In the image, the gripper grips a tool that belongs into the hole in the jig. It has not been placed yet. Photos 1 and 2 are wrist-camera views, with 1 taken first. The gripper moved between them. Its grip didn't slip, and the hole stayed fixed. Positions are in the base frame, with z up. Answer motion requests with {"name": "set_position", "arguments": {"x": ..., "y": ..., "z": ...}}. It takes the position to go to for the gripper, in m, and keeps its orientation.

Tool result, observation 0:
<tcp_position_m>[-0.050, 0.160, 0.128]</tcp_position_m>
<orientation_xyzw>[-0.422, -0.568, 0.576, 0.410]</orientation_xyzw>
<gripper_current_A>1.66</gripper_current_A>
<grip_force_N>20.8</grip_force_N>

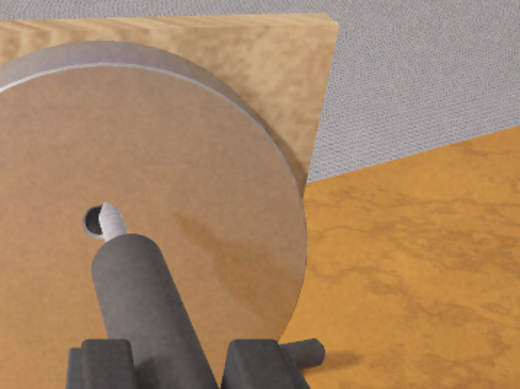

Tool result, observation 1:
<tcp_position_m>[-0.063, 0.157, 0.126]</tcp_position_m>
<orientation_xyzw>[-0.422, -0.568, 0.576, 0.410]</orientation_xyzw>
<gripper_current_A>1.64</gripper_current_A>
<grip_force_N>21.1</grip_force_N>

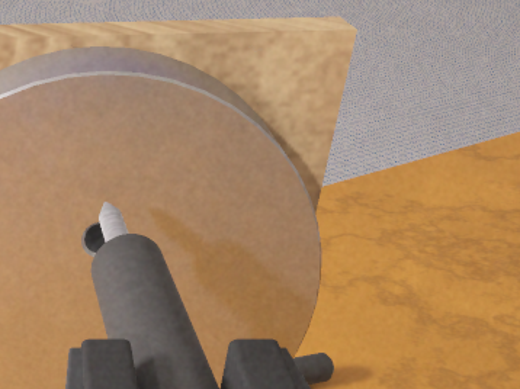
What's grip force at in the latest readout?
21.1 N
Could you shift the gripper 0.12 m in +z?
{"name": "set_position", "arguments": {"x": -0.063, "y": 0.157, "z": 0.246}}
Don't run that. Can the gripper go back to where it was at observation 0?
{"name": "set_position", "arguments": {"x": -0.050, "y": 0.160, "z": 0.128}}
